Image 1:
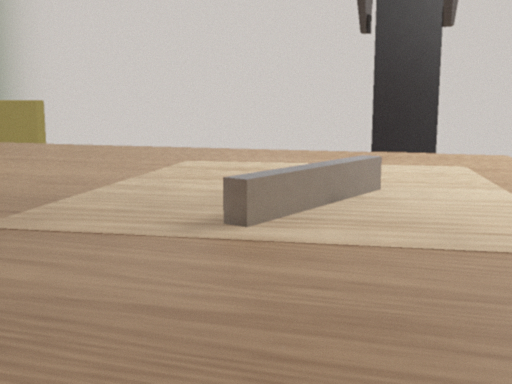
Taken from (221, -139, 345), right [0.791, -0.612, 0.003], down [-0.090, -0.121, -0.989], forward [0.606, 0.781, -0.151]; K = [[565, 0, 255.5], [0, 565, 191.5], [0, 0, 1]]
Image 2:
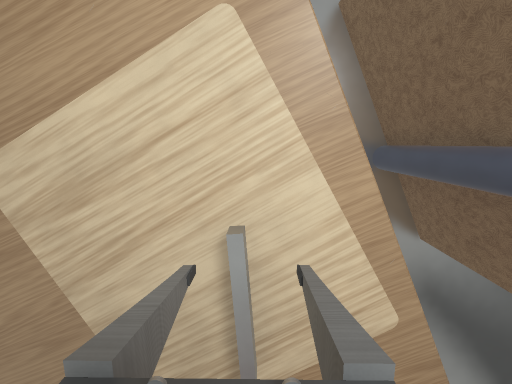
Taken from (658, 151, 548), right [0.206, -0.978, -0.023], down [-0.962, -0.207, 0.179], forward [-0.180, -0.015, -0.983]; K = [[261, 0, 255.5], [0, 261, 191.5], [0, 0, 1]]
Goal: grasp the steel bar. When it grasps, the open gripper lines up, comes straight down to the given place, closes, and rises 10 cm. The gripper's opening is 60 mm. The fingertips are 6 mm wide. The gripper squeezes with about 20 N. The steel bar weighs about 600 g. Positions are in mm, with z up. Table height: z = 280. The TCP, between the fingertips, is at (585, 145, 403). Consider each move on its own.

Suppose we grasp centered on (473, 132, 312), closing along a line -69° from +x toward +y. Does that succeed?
No

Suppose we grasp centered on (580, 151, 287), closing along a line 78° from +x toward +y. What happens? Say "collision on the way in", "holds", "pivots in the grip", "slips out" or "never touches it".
never touches it

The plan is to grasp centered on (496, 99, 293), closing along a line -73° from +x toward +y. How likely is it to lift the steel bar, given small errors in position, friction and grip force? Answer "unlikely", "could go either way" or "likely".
unlikely

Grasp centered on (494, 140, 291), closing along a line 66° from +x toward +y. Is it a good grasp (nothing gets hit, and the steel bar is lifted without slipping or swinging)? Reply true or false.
false

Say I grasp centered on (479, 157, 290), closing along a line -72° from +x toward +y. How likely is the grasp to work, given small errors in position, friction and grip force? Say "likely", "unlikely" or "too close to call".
too close to call
